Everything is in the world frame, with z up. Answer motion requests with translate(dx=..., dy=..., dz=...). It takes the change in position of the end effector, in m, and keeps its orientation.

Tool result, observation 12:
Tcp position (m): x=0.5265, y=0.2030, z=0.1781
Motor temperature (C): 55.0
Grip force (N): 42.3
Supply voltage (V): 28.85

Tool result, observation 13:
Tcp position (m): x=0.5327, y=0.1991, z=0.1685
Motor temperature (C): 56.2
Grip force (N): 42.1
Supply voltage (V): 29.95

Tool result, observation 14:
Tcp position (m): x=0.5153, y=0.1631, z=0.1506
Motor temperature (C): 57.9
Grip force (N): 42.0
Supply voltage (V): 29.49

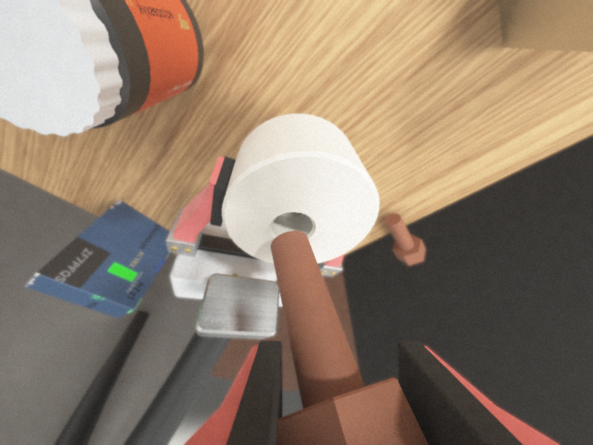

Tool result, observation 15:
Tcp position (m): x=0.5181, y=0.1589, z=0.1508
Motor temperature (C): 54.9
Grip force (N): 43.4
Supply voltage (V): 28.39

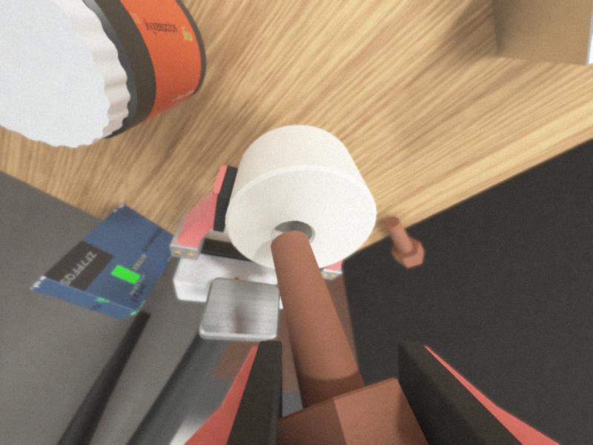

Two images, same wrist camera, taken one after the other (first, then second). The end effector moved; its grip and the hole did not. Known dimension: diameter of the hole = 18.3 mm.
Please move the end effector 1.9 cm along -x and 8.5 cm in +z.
translate(dx=-0.0190, dy=0.0000, dz=0.0850)

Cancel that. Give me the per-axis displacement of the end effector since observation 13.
x=-0.0146, y=-0.0402, z=-0.0177
